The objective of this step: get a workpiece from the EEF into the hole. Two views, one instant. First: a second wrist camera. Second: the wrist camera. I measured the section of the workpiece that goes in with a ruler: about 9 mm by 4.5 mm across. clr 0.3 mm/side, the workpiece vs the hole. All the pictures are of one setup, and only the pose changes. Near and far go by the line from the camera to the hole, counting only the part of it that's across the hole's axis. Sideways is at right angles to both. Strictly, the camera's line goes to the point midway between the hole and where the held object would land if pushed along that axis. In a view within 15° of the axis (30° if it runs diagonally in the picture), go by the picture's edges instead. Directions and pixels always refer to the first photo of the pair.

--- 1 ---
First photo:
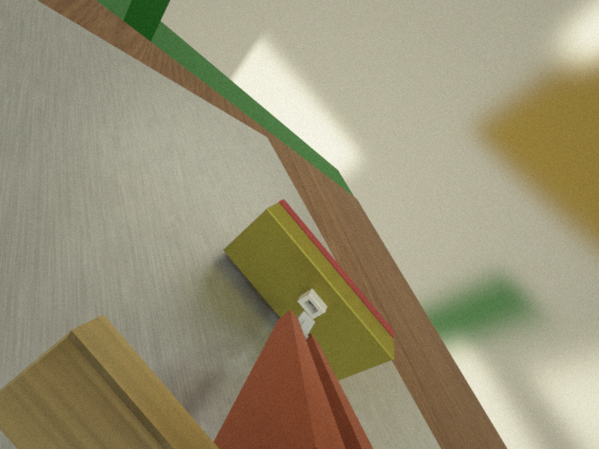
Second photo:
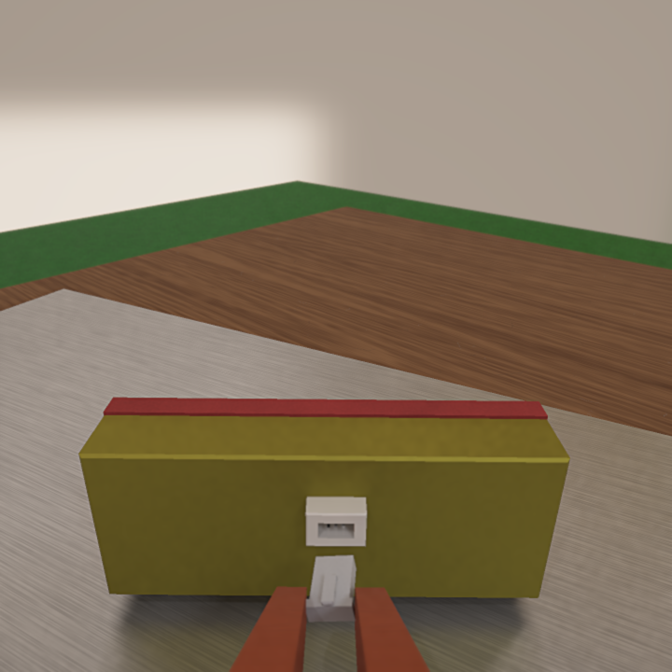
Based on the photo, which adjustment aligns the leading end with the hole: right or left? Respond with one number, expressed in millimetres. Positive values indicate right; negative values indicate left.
-1
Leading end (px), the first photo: (307, 318)

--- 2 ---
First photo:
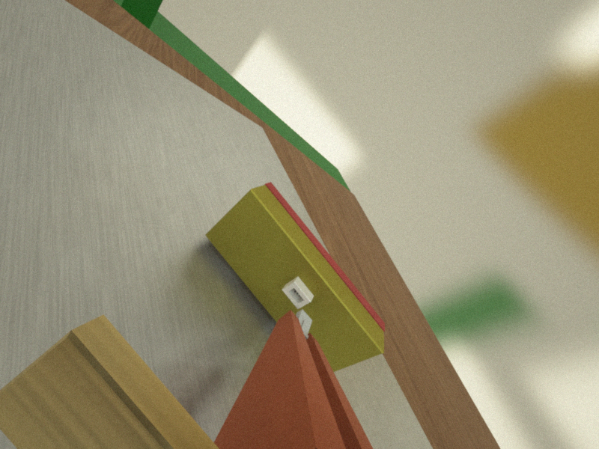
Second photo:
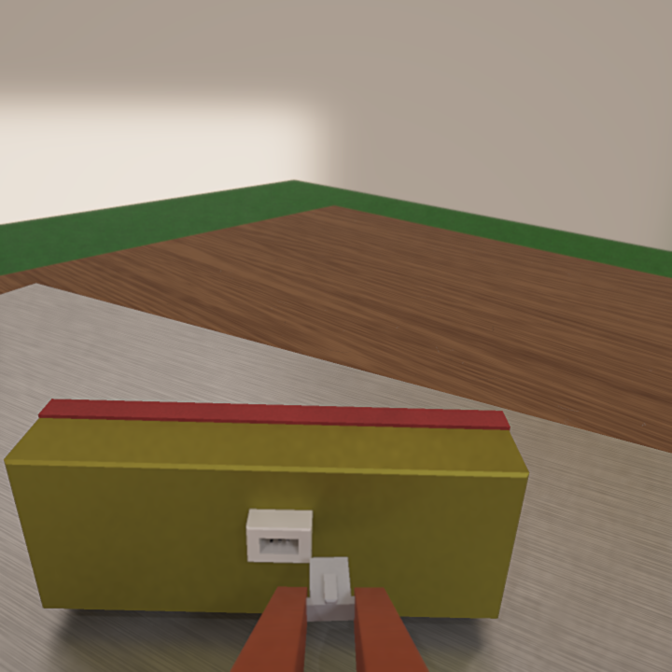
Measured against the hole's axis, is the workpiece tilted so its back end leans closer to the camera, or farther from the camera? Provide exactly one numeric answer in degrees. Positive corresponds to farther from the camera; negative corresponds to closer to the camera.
0.6
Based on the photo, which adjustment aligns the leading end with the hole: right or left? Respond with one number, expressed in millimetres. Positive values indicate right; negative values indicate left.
-10
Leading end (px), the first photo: (304, 316)

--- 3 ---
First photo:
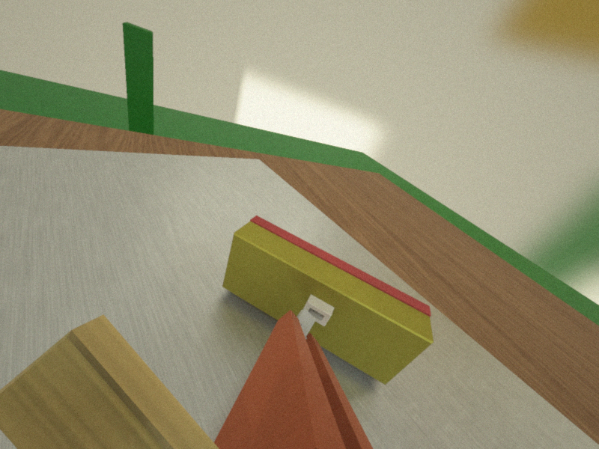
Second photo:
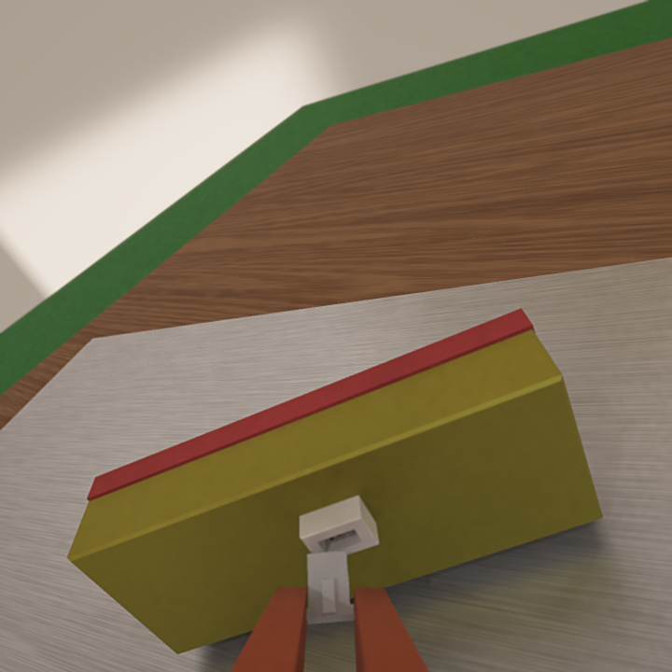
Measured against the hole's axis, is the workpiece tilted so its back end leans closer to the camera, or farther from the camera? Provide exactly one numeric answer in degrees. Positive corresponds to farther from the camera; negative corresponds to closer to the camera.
15.1
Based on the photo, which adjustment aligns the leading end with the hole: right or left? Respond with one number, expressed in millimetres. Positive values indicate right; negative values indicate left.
4
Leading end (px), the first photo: (308, 314)

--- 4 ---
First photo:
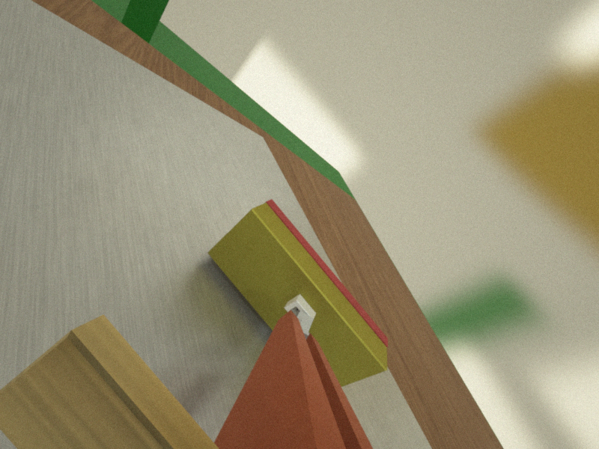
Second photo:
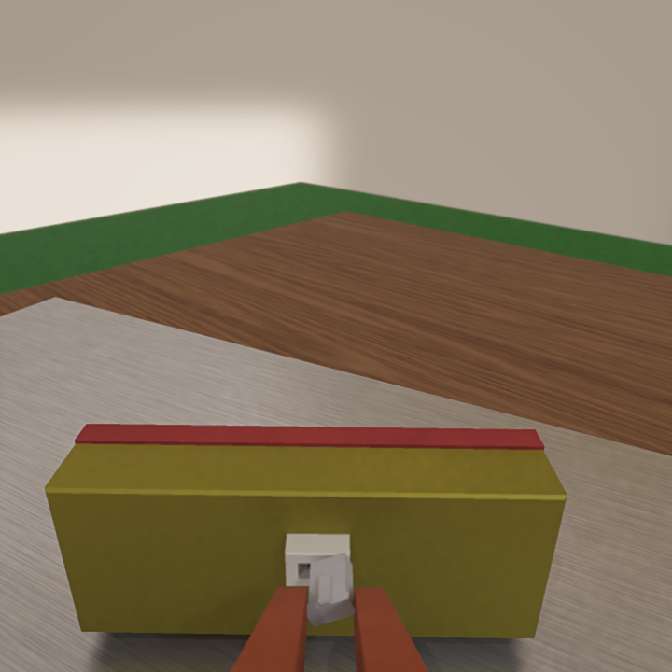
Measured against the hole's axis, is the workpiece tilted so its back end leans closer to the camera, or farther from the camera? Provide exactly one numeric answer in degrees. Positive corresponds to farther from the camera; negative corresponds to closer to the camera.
0.2
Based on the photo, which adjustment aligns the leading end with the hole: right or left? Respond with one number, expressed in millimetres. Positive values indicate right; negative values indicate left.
-5
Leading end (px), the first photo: (305, 316)

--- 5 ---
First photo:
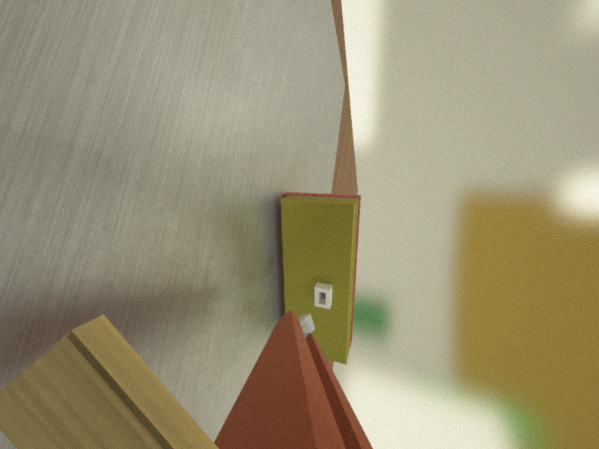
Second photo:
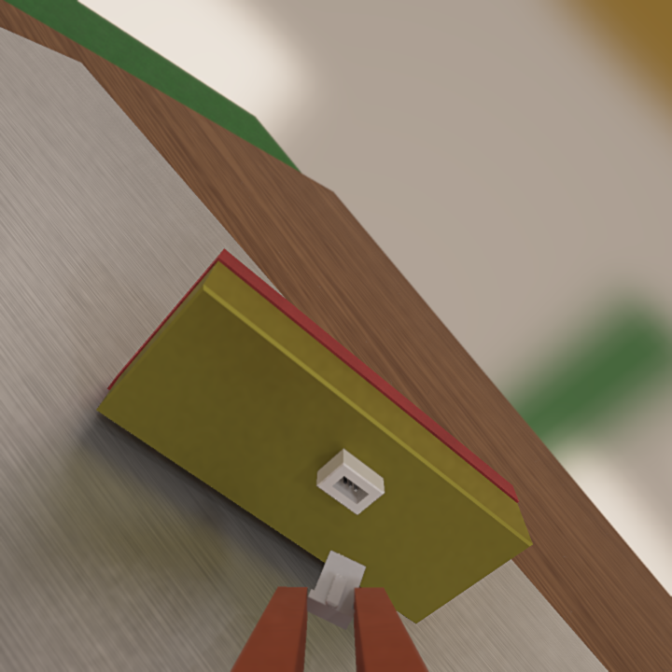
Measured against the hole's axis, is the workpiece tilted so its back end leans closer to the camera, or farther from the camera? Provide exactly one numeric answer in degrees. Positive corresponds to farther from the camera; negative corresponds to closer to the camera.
-5.7
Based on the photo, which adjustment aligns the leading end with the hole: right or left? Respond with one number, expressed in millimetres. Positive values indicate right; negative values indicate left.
1
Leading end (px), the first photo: (309, 321)

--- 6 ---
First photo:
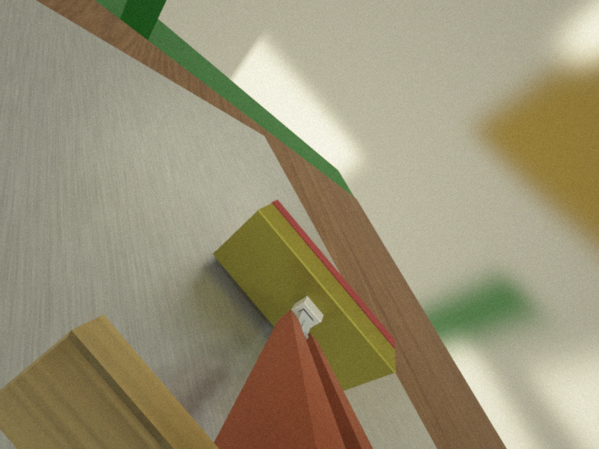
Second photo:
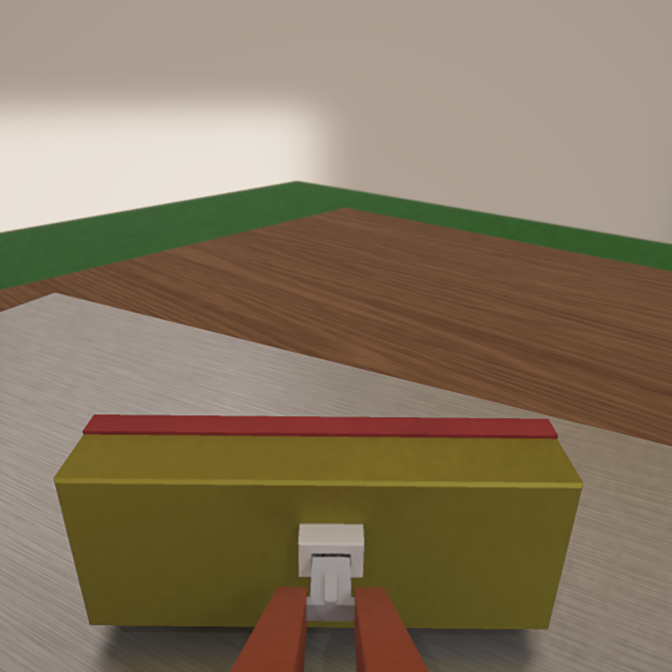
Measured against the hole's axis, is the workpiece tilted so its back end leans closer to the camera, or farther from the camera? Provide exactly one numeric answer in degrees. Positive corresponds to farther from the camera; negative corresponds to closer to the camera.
0.0
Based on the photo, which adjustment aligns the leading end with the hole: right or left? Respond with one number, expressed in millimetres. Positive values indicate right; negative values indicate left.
0
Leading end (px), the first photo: (305, 316)
